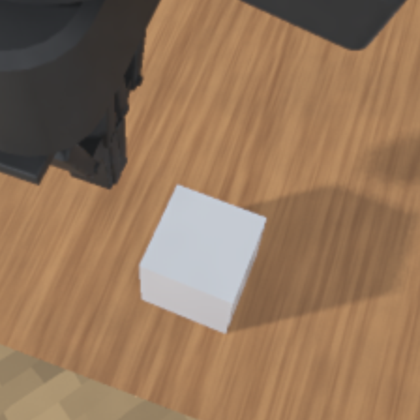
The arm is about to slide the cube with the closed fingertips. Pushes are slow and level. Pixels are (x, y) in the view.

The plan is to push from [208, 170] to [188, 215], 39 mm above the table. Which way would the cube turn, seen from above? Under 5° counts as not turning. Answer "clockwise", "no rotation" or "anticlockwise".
anticlockwise
